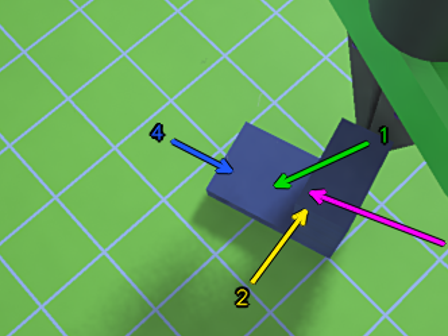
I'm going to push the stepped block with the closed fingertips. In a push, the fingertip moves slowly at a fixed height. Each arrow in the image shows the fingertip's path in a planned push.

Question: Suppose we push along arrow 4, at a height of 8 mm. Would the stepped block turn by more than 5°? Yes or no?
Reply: No
